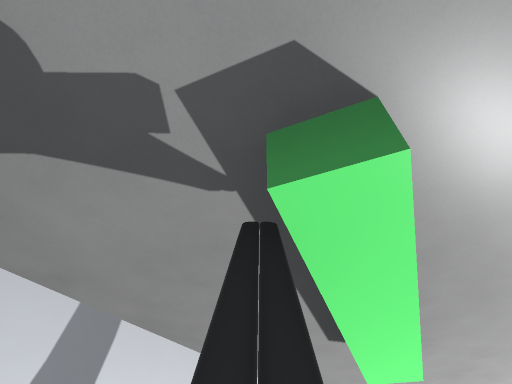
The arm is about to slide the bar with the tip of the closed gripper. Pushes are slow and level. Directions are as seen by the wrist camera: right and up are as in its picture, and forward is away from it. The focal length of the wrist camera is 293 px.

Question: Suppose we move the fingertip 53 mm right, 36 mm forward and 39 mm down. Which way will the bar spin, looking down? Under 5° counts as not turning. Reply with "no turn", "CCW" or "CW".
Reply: CW

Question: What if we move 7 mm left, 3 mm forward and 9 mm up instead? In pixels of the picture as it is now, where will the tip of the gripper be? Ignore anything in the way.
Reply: (241, 200)
